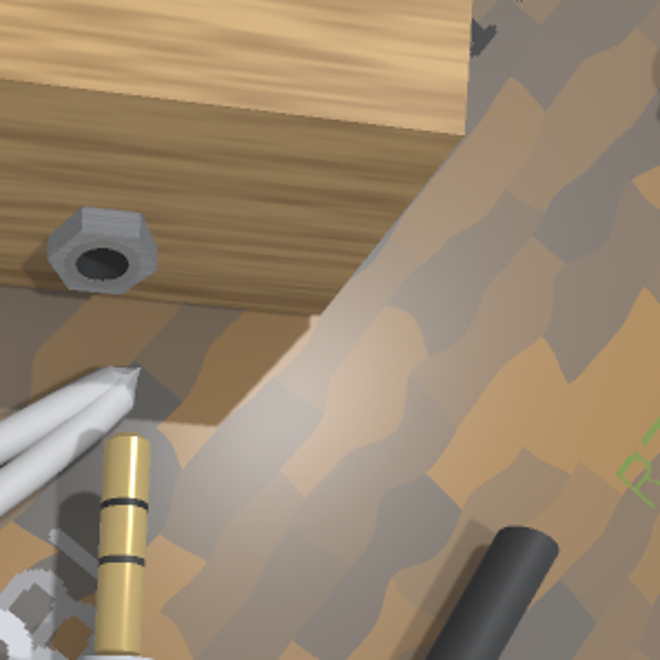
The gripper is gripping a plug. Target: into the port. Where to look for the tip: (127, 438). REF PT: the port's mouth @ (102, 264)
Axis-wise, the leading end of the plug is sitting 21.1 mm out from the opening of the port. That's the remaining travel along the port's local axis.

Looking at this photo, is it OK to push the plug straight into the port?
Not yet. Shift the plug 4.5 mm left and 3.5 mm to the near side. Then push it straight in.
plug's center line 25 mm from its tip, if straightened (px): (118, 623)
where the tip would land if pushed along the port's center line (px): (135, 281)
